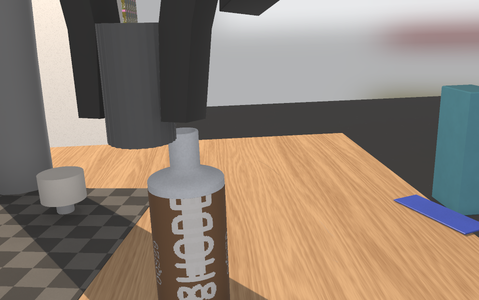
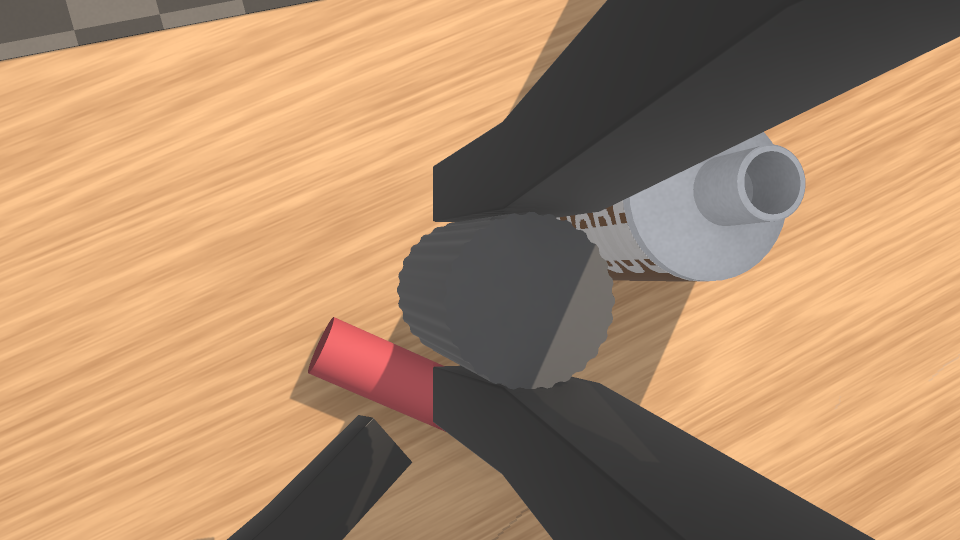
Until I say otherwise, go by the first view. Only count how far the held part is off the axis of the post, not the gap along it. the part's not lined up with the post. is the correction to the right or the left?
to the right

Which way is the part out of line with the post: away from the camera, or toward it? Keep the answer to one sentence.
It is out of line toward the camera.

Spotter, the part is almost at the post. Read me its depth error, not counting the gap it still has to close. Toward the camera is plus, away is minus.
+55.6 mm

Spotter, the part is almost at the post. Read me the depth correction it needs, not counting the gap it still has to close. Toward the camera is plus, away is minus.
-55.6 mm
